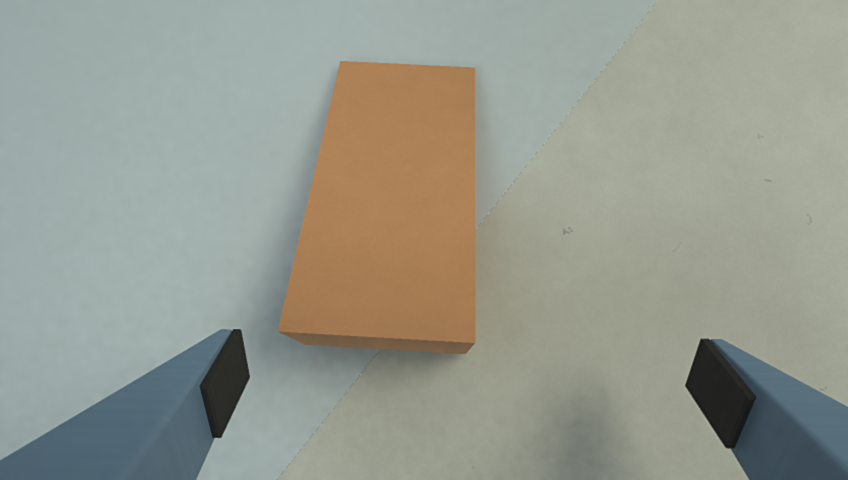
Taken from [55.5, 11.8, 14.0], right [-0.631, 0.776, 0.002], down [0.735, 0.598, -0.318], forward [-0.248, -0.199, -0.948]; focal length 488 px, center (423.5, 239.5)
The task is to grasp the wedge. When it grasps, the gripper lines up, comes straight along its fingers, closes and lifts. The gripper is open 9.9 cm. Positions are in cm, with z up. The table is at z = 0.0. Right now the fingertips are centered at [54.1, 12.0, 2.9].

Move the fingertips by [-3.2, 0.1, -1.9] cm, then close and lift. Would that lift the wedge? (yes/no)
no

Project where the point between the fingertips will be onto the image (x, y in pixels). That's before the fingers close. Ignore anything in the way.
[535, 272]

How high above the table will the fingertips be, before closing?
0.9 cm
